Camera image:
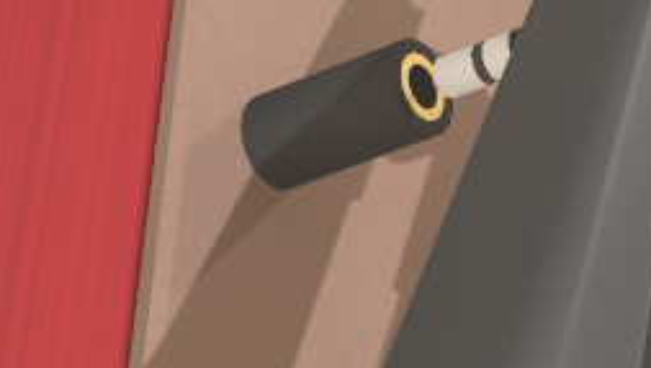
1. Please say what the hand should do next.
It's lined up and straight, so push it straight in.
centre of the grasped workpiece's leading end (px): [440, 80]
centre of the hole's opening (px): [422, 86]
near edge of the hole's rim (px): [410, 91]
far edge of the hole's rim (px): [434, 82]
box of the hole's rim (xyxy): [407, 63, 436, 109]
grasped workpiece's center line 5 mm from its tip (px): [492, 60]
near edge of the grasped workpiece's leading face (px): [433, 82]
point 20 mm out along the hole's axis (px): [631, 8]
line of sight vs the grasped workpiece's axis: 60°
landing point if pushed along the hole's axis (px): [422, 86]
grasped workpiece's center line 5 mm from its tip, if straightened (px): [491, 60]
